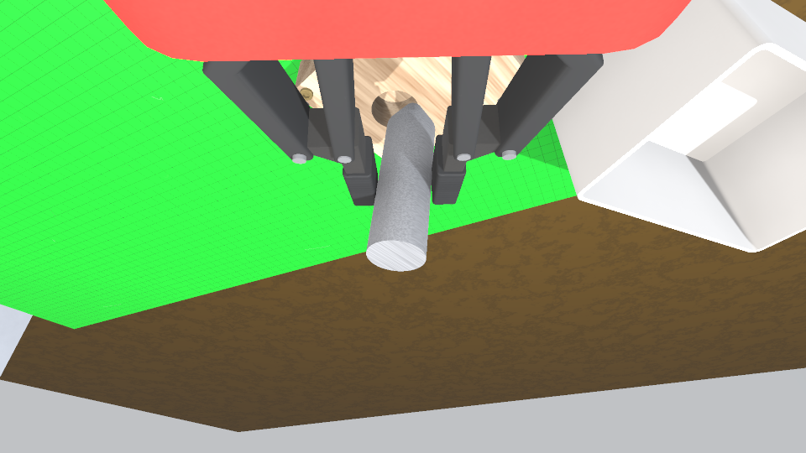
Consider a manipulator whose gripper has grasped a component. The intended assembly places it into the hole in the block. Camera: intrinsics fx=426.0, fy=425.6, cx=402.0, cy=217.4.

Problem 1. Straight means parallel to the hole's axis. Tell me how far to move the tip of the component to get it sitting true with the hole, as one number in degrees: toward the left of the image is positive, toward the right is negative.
6°
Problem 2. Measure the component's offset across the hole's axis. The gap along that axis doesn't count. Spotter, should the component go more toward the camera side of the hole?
No
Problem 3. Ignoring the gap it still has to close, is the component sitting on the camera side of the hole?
Yes
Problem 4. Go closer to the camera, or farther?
Farther.
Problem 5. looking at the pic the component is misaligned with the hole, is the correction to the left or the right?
to the left
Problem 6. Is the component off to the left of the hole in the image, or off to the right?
It's off to the right.
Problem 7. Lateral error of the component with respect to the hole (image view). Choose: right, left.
Right
